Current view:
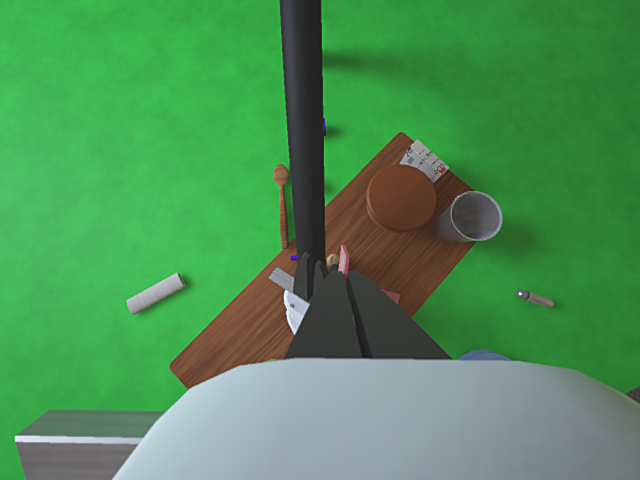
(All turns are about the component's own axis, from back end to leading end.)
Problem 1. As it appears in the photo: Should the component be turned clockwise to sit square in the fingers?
No
